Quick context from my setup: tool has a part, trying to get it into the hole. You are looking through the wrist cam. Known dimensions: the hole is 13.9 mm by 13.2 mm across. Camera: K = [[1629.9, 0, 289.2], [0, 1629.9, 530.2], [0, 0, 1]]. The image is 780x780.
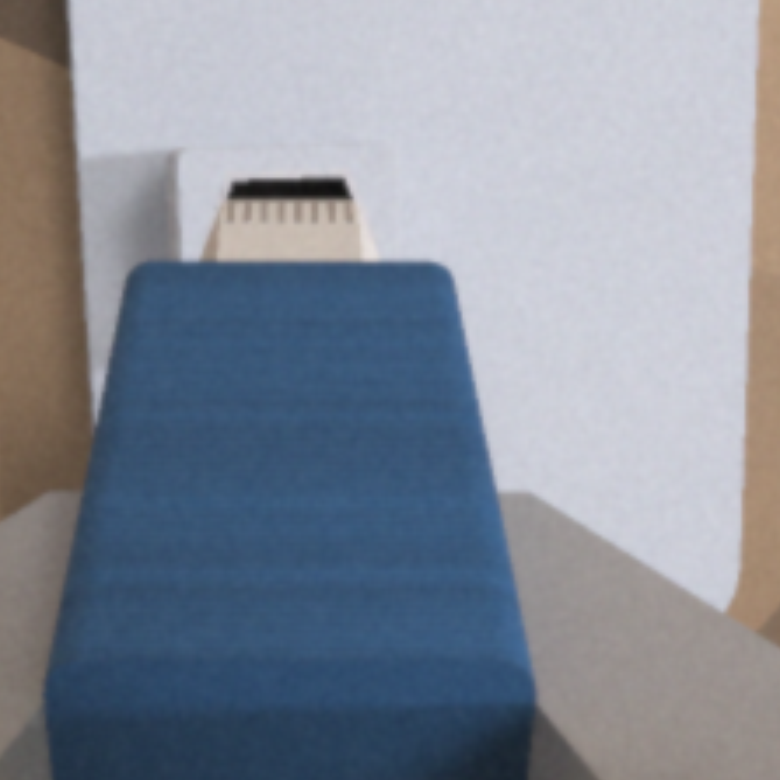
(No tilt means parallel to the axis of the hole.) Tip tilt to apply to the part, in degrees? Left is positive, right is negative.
+6°

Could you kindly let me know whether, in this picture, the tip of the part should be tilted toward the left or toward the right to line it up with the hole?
The tip should be tilted toward the left.

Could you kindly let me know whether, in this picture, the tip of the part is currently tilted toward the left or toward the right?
The tip is tilted toward the right.

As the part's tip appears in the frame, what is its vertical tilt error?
Tip tilted up

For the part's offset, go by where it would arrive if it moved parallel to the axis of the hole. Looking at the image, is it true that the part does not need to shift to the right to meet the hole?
No
